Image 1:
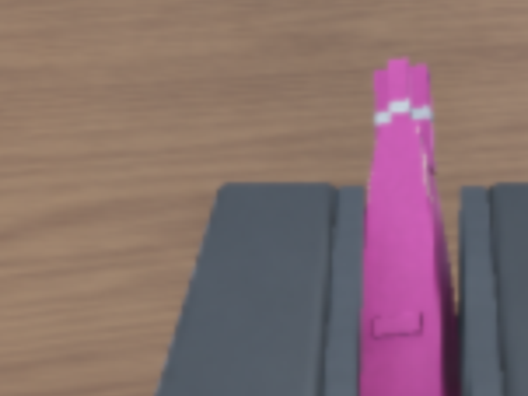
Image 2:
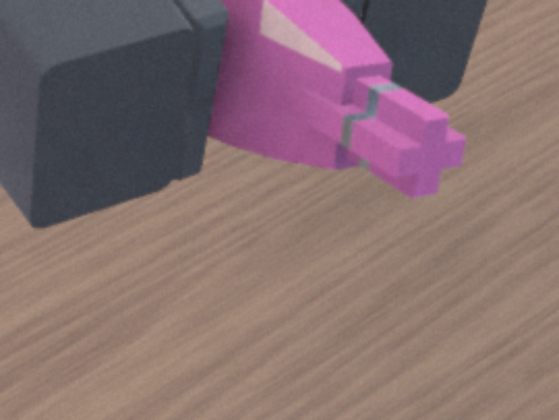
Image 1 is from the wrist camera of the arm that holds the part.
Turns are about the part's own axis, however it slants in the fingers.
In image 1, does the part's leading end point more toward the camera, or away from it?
away

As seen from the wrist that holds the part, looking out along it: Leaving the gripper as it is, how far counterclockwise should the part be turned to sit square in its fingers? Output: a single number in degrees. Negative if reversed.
-10

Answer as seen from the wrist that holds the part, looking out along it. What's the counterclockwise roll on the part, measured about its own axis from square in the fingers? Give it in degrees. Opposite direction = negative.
10

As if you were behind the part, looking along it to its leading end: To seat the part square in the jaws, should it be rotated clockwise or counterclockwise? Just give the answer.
clockwise

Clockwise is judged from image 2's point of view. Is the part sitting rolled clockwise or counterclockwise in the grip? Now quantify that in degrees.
10° clockwise
